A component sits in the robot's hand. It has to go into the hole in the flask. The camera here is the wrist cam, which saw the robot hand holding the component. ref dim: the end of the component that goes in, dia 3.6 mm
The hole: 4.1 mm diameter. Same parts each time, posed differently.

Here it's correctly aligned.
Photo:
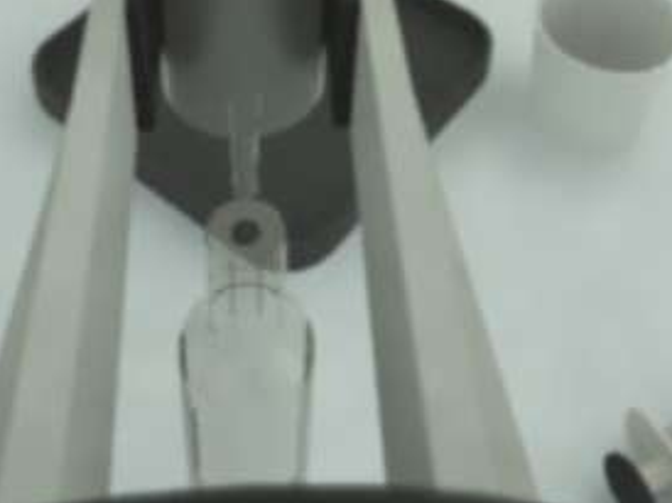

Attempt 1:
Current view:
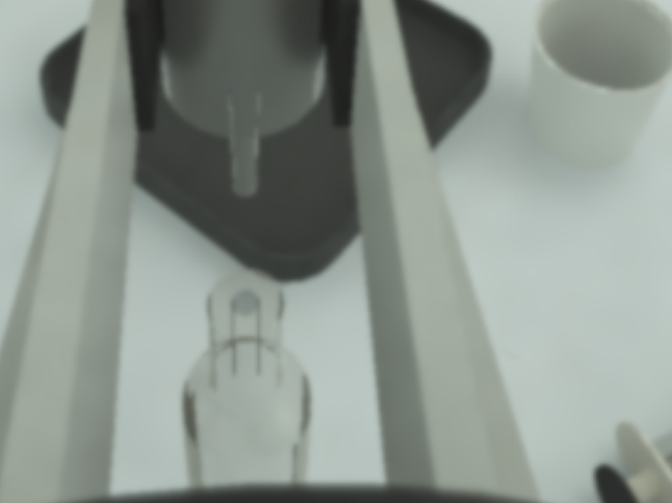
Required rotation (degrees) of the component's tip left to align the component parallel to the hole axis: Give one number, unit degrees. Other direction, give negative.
0

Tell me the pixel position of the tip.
[245, 187]

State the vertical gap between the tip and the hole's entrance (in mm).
23.9 mm

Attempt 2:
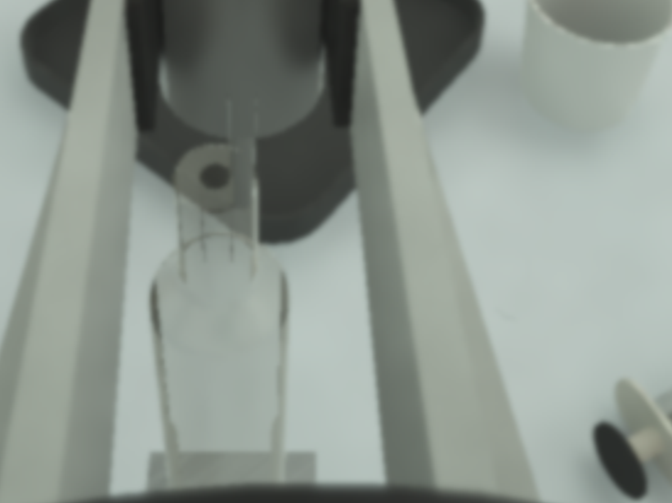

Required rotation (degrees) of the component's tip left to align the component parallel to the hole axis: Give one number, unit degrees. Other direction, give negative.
-1

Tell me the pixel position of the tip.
[241, 200]

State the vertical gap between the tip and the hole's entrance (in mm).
0.2 mm

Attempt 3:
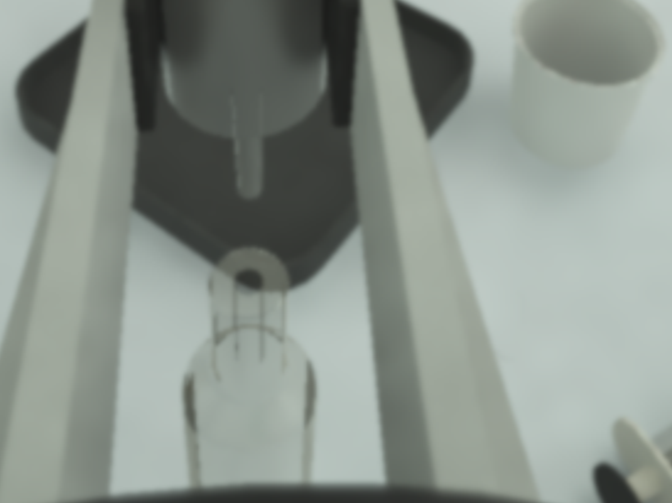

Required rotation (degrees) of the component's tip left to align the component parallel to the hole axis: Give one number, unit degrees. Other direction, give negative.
+1

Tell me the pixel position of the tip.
[249, 189]

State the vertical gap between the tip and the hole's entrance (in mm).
16.6 mm

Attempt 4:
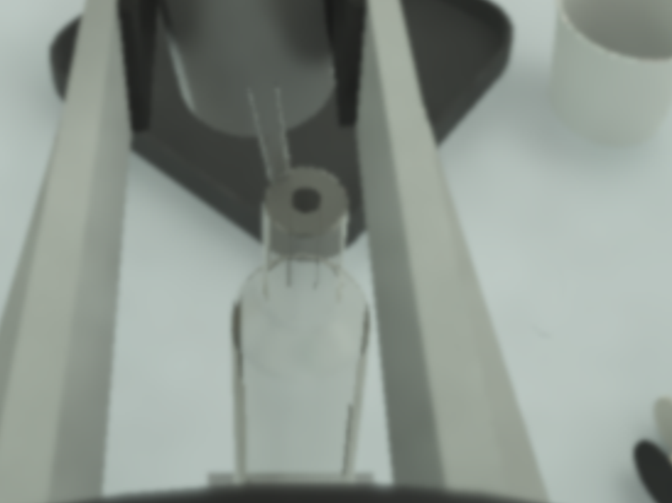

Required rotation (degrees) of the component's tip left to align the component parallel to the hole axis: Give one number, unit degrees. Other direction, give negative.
+7

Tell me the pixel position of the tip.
[279, 174]

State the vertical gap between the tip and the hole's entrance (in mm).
2.0 mm

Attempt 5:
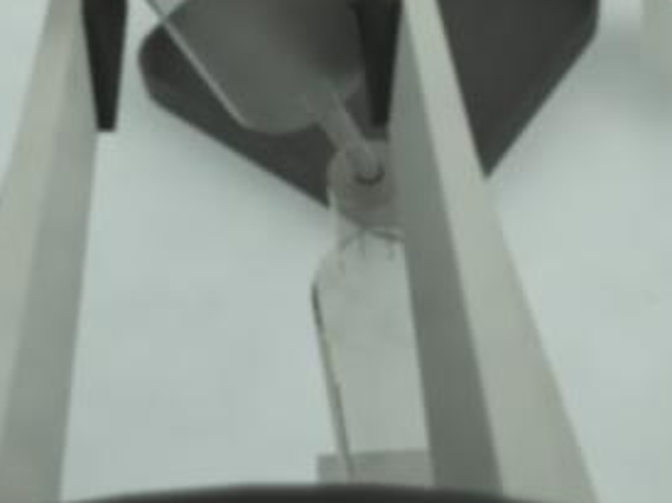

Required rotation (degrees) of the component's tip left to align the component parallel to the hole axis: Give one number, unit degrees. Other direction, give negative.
+19

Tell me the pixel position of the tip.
[369, 170]

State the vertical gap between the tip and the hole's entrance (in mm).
2.1 mm

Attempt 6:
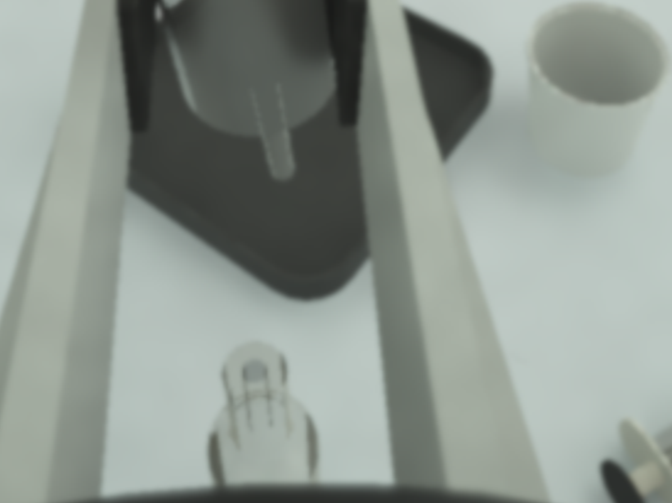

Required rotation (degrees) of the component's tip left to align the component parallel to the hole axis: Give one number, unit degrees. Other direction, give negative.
+5

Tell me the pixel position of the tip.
[282, 170]

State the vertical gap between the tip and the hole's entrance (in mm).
58.8 mm

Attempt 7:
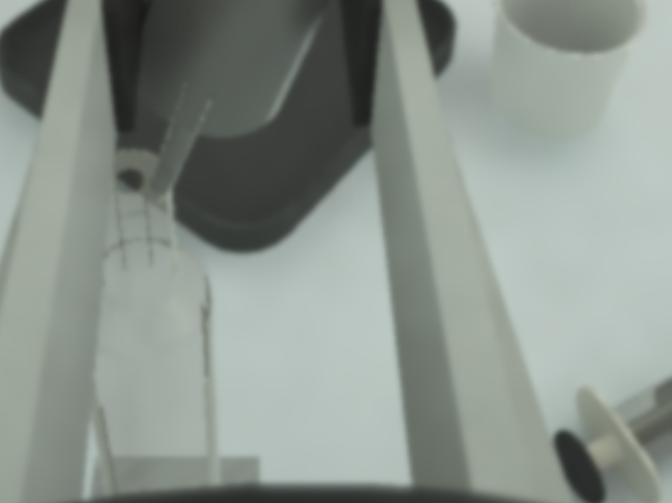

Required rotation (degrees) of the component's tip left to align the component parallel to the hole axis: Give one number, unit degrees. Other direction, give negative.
-17

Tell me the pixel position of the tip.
[160, 185]

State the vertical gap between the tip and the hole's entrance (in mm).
5.0 mm
